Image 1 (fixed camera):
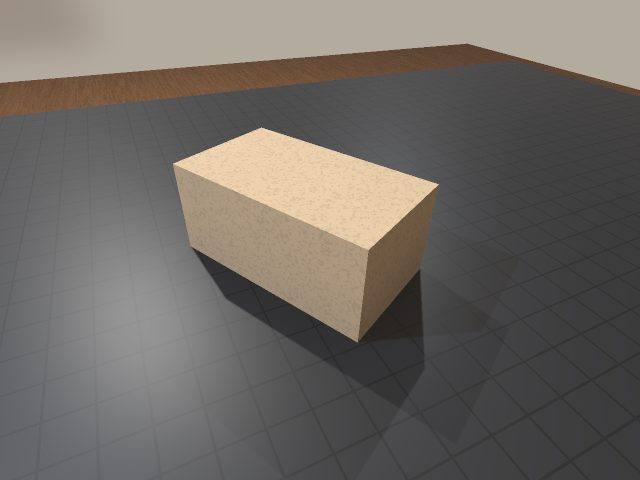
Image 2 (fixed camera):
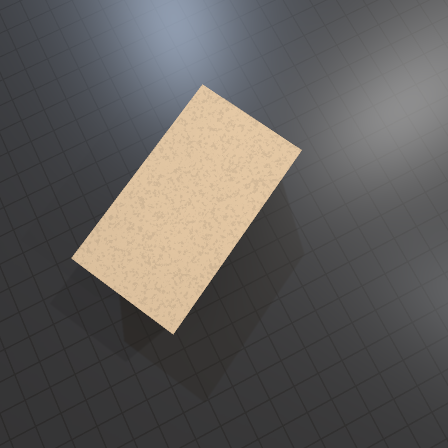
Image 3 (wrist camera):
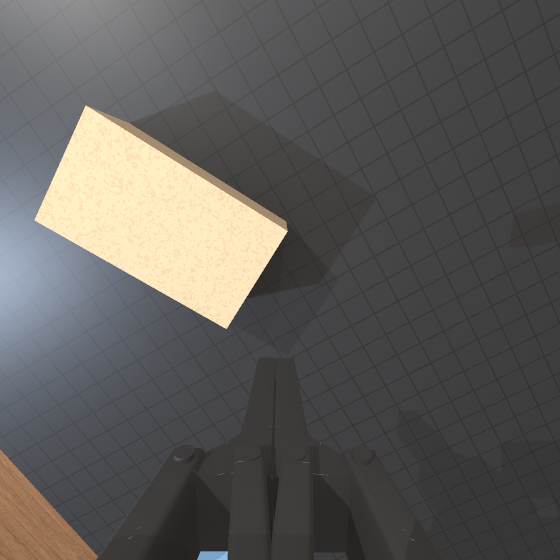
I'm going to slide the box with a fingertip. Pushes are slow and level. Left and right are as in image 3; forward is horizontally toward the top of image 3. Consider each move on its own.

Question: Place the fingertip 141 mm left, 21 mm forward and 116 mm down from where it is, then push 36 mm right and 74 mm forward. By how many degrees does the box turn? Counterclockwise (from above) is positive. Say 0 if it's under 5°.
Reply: -40

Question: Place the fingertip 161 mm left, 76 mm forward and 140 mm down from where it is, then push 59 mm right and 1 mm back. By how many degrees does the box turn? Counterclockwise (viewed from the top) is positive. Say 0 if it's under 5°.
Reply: -9

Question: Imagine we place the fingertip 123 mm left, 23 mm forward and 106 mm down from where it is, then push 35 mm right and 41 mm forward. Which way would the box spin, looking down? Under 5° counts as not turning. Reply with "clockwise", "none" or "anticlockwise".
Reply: clockwise

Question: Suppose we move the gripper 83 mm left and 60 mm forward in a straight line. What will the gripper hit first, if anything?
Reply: Nothing

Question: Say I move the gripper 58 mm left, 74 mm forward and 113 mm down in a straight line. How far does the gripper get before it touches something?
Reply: About 117 mm
